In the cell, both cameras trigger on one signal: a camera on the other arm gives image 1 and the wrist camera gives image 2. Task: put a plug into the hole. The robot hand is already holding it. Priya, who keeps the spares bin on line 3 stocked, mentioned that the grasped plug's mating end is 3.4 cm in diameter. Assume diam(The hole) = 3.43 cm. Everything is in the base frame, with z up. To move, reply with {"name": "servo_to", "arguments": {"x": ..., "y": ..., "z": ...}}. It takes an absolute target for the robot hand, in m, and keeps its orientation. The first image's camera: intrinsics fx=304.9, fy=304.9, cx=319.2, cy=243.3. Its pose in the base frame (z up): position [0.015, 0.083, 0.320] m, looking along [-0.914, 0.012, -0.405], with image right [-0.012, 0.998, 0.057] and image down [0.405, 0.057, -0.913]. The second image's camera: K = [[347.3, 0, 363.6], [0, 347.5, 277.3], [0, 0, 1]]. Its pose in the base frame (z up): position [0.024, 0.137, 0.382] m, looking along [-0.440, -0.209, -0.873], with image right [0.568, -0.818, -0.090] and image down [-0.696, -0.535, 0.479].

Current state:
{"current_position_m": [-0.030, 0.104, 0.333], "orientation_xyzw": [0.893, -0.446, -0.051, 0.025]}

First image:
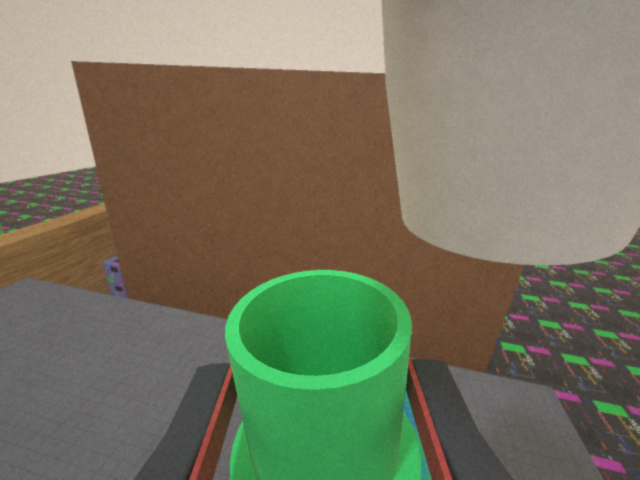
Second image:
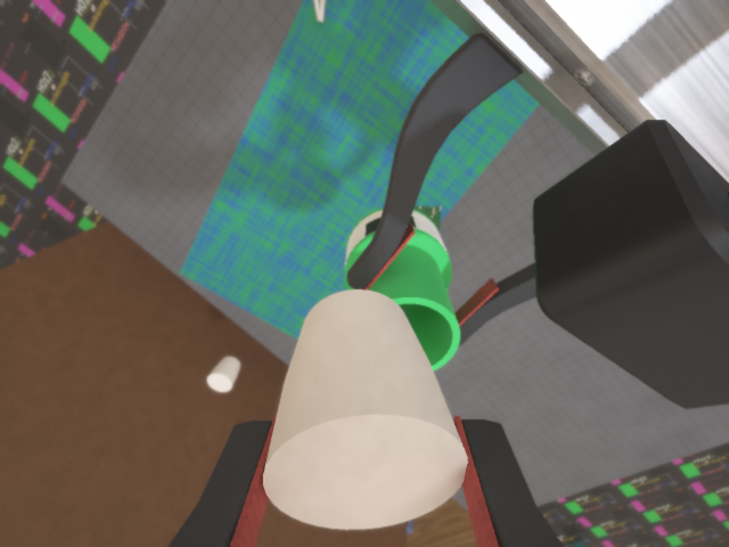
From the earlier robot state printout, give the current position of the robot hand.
[-0.030, 0.104, 0.333]

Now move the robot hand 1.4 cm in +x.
{"name": "servo_to", "arguments": {"x": -0.016, "y": 0.104, "z": 0.333}}
